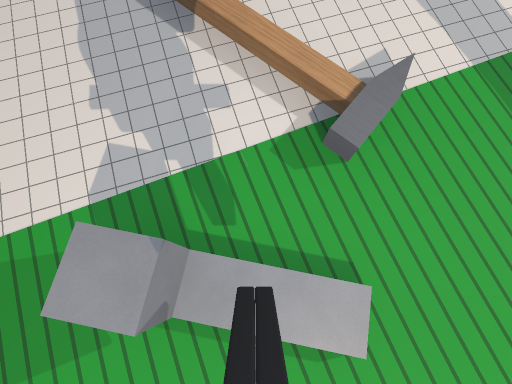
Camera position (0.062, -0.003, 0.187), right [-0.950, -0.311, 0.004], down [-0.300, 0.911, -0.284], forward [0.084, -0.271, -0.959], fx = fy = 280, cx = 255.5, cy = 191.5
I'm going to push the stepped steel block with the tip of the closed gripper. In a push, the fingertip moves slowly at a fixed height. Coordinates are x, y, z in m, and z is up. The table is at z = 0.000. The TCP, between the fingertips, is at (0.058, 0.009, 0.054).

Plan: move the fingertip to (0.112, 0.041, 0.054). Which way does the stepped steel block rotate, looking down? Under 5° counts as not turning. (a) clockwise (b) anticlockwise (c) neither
a

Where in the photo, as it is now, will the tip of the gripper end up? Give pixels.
(111, 338)

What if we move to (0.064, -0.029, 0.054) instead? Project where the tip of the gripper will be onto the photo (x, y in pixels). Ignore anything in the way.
(266, 219)

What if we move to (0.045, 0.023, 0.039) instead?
(270, 339)

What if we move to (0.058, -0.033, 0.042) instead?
(279, 221)

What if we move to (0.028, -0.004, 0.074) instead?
(341, 301)

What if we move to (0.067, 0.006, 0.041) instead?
(238, 288)

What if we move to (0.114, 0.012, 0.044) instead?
(143, 271)

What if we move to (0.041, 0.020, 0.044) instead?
(283, 339)
